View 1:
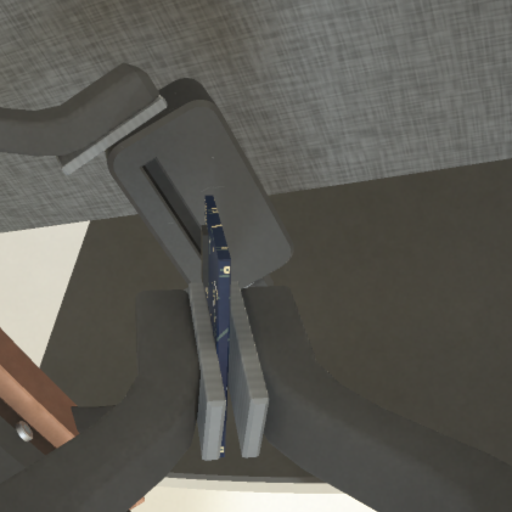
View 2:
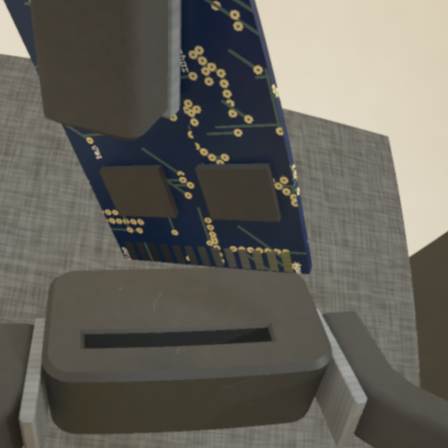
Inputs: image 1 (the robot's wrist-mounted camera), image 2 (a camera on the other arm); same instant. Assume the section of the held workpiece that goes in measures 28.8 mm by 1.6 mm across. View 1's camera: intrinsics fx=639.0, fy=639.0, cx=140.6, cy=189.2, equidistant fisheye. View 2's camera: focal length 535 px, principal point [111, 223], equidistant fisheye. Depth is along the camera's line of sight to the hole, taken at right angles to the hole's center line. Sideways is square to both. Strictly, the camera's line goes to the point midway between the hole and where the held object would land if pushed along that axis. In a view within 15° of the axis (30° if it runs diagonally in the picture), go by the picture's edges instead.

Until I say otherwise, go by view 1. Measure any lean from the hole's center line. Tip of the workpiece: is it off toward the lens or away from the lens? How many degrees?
Away from the lens, 20°
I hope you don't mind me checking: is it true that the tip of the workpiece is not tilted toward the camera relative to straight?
Yes
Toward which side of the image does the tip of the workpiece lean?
Right
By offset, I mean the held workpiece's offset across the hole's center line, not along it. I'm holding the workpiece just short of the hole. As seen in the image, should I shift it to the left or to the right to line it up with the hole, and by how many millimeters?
To the left, 1.0 mm
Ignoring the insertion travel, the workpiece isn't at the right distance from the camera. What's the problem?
It's too far from the camera.
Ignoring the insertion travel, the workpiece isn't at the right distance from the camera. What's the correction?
Bring it closer to the camera.
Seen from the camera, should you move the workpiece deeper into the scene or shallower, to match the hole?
Shallower
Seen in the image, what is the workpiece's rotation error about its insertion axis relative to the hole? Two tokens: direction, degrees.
clockwise 30
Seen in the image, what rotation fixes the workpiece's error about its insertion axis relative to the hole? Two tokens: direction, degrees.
anticlockwise 30
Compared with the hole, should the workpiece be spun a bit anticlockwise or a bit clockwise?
anticlockwise
